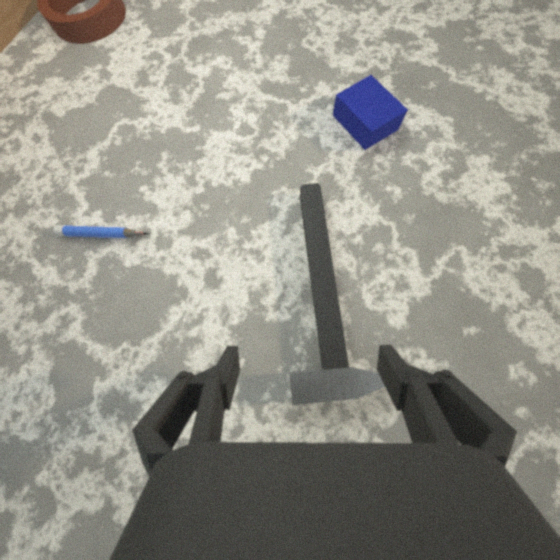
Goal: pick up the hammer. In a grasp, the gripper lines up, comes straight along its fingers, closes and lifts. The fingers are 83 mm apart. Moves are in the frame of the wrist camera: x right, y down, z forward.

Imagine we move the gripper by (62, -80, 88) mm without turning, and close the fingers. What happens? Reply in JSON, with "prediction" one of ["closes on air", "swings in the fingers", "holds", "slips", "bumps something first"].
{"prediction": "bumps something first"}

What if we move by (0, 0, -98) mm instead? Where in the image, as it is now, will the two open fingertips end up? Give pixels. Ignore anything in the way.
(170, 490) and (554, 495)

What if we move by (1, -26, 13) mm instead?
(243, 313) and (371, 311)
